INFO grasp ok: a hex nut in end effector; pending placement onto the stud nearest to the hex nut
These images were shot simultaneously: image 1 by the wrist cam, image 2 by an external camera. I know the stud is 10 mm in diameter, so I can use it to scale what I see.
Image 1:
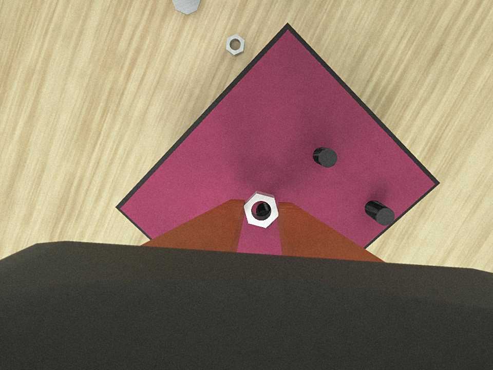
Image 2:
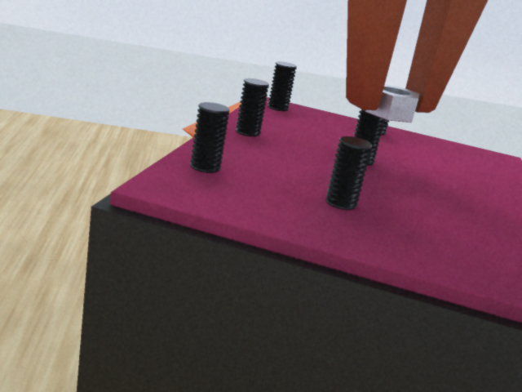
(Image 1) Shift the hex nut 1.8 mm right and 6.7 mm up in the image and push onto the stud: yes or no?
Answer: No. That move goes the wrong way. Move the hex nut 1.8 mm right and 6.7 mm down in the image. Then slide it straight on.
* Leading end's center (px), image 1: (261, 207)
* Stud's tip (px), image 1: (264, 219)
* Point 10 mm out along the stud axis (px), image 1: (264, 224)
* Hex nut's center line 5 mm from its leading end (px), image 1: (261, 209)
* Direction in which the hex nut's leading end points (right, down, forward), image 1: [0.05, -0.16, 0.99]
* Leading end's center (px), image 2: (389, 114)
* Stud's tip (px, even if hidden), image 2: (373, 109)
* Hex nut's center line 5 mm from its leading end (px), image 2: (393, 100)
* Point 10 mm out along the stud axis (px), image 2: (380, 81)
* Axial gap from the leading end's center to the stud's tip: 0.1 mm
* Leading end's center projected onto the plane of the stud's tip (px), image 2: (389, 115)
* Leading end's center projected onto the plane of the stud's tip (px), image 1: (261, 206)
